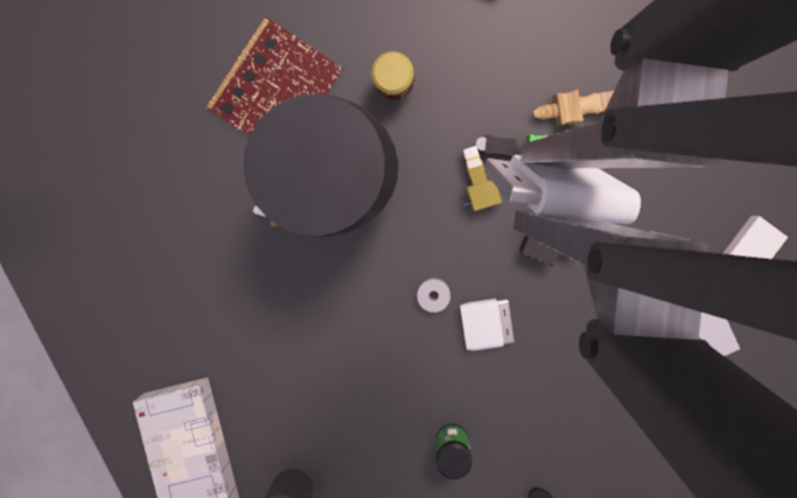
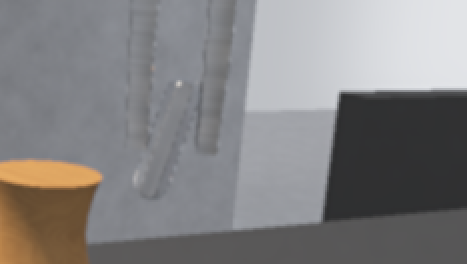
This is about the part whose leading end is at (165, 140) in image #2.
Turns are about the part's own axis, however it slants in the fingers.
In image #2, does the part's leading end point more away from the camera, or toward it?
Toward

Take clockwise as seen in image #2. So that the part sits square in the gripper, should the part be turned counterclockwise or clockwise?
Counterclockwise

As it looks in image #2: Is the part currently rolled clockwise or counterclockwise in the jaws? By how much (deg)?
Clockwise, 15°

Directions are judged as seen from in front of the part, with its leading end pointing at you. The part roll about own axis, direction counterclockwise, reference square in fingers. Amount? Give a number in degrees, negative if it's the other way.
-15
